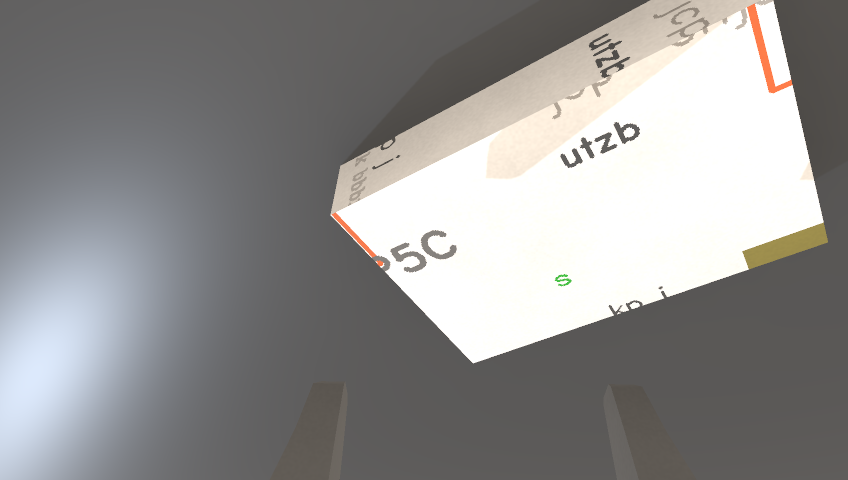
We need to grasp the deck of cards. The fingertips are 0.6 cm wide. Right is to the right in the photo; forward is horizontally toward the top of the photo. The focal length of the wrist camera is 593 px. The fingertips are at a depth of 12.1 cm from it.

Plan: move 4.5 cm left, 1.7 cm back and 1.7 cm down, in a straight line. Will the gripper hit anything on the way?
No
